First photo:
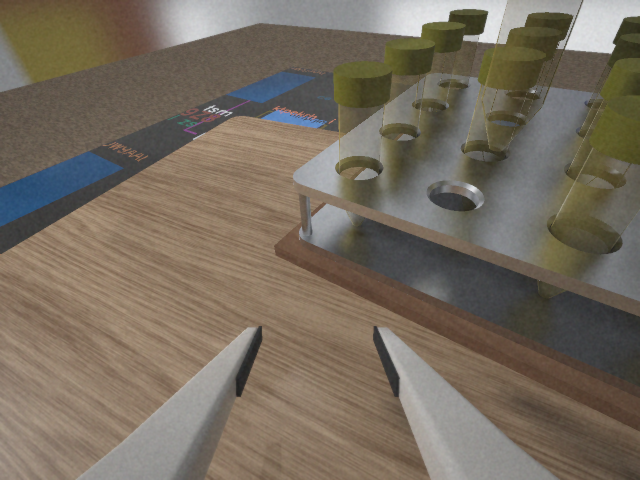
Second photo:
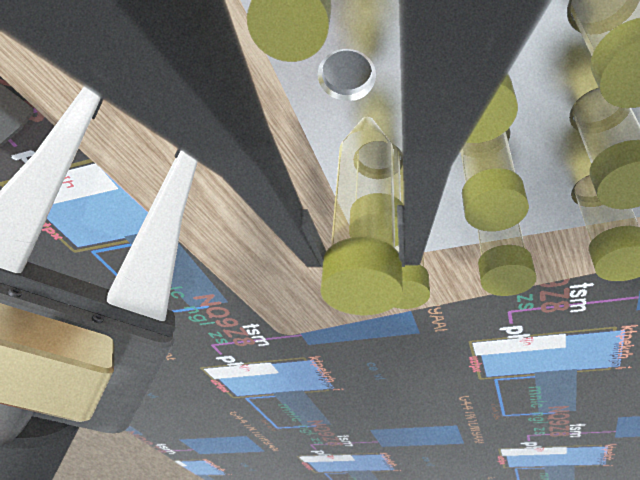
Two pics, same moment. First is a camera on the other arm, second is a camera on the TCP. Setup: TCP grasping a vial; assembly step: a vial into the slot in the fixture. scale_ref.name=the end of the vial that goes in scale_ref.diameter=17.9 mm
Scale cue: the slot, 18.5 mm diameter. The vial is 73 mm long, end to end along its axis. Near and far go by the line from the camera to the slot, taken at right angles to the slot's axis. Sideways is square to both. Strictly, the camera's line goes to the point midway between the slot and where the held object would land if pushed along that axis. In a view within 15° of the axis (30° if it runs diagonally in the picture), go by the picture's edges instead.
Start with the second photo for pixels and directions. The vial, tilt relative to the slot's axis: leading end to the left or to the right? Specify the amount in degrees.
0°
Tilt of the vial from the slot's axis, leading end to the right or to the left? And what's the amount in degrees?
0°
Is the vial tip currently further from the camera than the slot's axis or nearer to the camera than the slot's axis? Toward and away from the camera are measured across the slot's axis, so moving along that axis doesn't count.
further
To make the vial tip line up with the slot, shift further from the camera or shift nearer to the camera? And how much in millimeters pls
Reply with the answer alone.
nearer, 5.8 mm
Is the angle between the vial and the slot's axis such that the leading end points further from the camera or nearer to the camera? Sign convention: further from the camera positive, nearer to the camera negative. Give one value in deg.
0
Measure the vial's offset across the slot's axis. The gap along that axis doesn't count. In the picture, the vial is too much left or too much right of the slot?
Too much right
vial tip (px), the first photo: x=496, y=148
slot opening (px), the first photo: x=454, y=194
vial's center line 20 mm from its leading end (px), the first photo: x=515, y=88
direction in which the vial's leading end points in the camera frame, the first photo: [0.05, 0.75, 0.66]
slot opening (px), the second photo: x=346, y=75
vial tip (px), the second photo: x=367, y=121
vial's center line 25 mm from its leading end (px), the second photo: x=365, y=170
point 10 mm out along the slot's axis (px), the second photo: x=345, y=91
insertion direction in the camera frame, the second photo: [0.08, -0.76, 0.64]
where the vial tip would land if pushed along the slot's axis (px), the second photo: x=368, y=90
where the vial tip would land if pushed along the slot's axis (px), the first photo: x=481, y=193
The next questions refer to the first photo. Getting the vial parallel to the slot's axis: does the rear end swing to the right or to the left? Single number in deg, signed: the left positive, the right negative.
0
